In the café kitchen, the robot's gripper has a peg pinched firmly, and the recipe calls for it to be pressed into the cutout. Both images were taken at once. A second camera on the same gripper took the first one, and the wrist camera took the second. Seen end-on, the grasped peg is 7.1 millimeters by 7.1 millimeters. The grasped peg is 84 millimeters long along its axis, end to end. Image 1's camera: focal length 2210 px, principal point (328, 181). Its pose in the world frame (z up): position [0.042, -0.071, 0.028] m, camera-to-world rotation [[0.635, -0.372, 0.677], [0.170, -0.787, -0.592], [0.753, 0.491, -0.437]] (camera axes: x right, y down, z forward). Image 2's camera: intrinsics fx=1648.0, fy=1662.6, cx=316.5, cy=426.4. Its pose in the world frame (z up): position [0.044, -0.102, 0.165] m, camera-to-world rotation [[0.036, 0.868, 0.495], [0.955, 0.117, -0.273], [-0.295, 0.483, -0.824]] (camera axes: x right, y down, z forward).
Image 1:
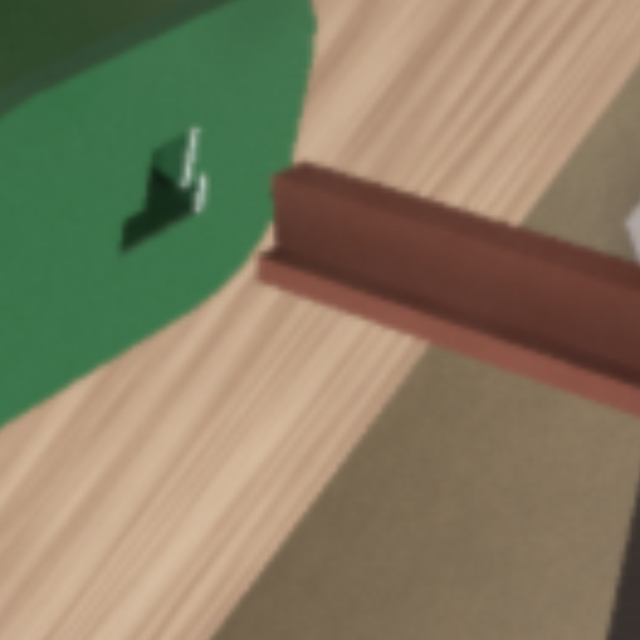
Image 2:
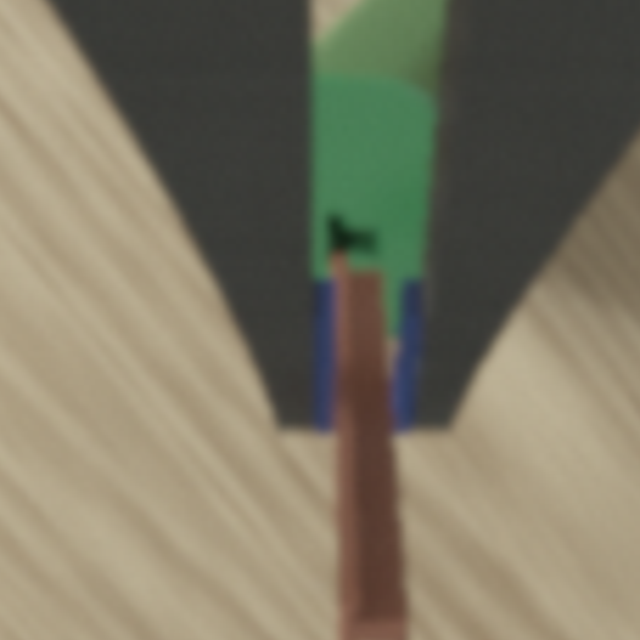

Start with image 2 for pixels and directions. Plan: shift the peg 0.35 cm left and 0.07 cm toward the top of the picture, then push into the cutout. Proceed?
Not yet. Tilt the peg's rear end 17° left, pivoting on its leading end. Roll it 2° counterclockwise, as seen from its rear end. Then make that move, and push it straight in.
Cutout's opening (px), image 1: (167, 187)
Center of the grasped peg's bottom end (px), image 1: (285, 214)
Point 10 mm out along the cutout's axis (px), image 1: (271, 259)
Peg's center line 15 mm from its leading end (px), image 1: (461, 272)
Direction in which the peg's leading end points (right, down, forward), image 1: [-0.77, -0.24, 0.59]
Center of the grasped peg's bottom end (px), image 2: (357, 277)
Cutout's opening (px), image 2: (353, 242)
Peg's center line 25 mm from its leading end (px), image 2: (361, 358)
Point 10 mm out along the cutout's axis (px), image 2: (333, 270)
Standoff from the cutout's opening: 0.98 cm
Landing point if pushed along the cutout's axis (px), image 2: (375, 249)
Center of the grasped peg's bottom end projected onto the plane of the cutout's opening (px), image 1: (181, 144)
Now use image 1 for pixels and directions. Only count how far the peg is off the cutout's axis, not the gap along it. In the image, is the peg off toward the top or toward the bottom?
Top
